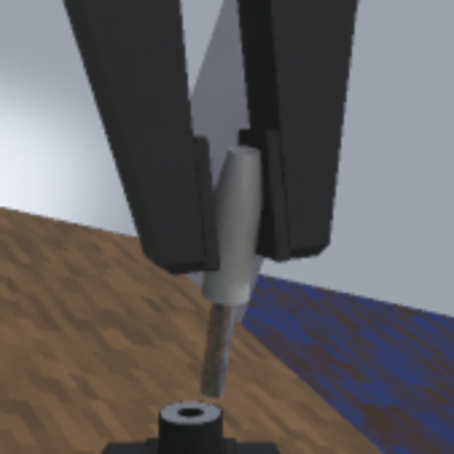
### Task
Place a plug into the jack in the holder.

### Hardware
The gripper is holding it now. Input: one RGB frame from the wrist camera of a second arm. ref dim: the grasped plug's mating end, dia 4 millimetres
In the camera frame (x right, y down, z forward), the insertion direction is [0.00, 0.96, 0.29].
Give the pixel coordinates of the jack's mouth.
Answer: (190, 412)
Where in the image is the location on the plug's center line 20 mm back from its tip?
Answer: (226, 283)
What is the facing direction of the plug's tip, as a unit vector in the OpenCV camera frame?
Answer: [-0.12, 0.91, 0.40]
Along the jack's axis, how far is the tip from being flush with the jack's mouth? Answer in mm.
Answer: 2.5 mm
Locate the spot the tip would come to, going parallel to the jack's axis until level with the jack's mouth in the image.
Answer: (211, 409)
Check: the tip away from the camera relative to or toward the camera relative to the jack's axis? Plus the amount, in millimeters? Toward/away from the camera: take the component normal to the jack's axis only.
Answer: 1.2 mm away
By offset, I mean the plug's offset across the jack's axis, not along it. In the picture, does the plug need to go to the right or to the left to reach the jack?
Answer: It needs to go to the left.
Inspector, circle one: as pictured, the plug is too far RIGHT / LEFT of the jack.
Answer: Right
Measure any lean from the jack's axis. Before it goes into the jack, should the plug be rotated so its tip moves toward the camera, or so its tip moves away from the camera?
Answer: It should be rotated so its tip moves toward the camera.
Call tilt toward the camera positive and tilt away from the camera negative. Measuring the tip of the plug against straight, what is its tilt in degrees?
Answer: -7°
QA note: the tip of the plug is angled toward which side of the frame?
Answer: Left
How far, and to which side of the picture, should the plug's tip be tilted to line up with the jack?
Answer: 7° to the right
